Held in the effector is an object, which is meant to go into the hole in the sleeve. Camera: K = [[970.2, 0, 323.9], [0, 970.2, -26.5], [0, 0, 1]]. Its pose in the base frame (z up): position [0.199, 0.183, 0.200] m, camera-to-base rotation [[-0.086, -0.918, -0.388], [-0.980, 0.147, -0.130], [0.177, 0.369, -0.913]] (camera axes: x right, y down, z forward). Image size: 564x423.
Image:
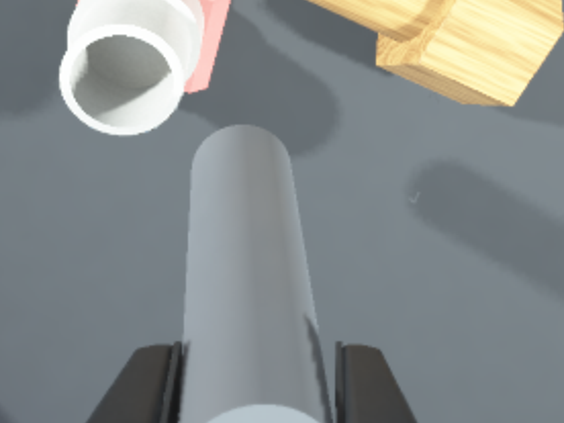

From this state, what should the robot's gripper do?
Swing the object's rear end 2.2 deg left and 4.8 deg away from the camera, pivoting on its tip. Move the object 24.8 mm left and 7.3 mm toward the camera. Then slide it straight in.

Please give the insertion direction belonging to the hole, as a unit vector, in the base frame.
[-0.05, -0.12, -0.99]

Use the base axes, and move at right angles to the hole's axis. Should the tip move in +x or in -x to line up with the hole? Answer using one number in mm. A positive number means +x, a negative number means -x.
14.1

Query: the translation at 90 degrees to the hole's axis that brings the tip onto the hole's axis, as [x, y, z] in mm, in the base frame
[14.1, 21.5, -3.2]

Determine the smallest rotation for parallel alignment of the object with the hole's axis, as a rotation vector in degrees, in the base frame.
[-3, -4, 1]
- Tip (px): [241, 170]
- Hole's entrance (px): [121, 82]
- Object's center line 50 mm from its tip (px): [251, 341]
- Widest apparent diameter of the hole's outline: 104 px
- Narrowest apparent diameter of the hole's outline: 92 px
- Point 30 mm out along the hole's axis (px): [95, 164]
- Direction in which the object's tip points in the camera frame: [-0.11, -0.27, 0.96]
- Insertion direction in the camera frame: [-0.05, -0.34, 0.94]
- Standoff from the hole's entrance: 13.1 mm
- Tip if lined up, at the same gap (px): [111, 114]
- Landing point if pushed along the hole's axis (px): [243, 134]
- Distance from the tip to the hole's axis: 25.9 mm
